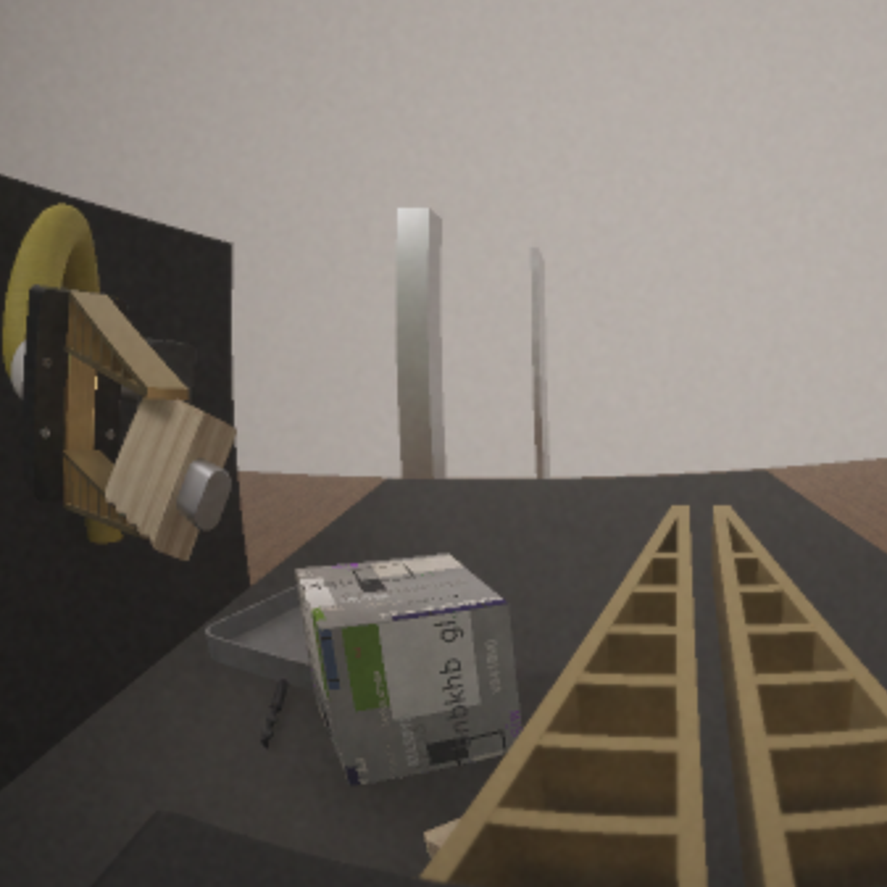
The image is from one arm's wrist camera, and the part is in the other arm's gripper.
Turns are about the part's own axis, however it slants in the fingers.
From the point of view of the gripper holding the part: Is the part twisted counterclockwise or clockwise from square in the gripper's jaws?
Counterclockwise
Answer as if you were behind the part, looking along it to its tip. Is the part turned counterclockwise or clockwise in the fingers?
Counterclockwise
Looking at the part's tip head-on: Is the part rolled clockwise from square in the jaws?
Yes
